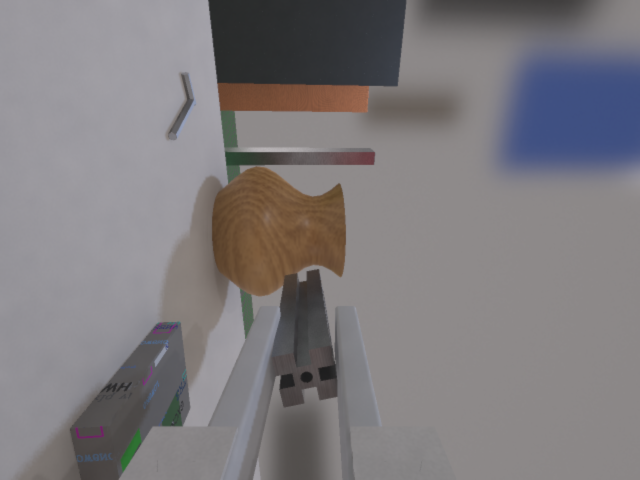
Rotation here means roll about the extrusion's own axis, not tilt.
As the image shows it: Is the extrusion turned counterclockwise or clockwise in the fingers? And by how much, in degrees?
Counterclockwise, 10°

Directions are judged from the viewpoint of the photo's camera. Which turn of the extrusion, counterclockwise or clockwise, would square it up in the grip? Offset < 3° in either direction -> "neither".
Clockwise

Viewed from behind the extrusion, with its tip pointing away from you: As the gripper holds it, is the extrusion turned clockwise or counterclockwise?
Counterclockwise

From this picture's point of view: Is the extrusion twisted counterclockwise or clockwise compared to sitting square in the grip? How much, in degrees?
Counterclockwise, 10°
